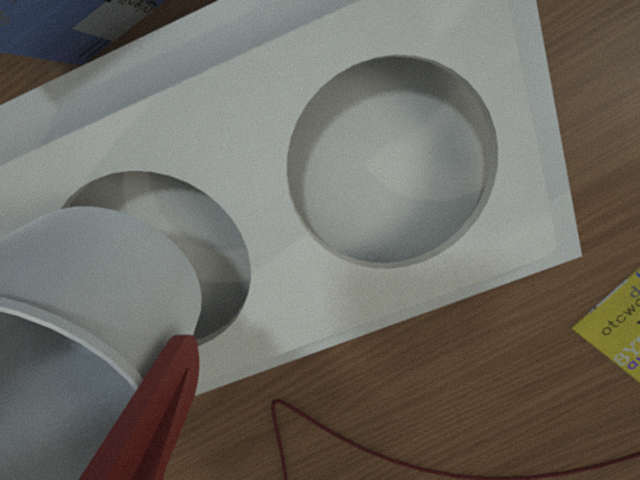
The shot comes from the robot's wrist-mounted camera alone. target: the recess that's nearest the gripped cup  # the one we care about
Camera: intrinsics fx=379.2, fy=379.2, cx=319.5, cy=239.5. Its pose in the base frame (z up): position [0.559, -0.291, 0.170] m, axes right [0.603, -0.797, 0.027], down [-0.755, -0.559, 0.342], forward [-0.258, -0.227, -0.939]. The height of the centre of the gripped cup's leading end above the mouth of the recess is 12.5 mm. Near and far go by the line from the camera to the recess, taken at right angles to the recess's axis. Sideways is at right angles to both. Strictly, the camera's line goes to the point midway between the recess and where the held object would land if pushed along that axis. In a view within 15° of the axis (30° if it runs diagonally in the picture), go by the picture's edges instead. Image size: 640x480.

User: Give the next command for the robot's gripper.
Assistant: Tilt the gripped cup's back end 5.1 degrees left and 4.5 degrees to the near side, pivoting on its leading end. Move the gripped cup 4.5 mm right and 6.9 mm to the near side. Then slide it straight in.
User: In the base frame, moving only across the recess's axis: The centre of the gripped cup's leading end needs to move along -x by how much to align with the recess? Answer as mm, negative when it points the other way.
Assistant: -6.1
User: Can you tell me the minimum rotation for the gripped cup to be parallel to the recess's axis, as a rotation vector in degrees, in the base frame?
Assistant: [-4, 5, 0]
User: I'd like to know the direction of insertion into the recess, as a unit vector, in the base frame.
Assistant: [0.00, 0.00, -1.00]
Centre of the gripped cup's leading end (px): [108, 291]
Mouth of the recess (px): [151, 269]
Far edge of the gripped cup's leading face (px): [59, 340]
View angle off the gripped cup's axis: 42.6 degrees
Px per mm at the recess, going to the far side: 2.7
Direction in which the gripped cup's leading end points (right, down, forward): [-0.03, -0.45, 0.89]
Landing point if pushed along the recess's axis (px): [127, 273]
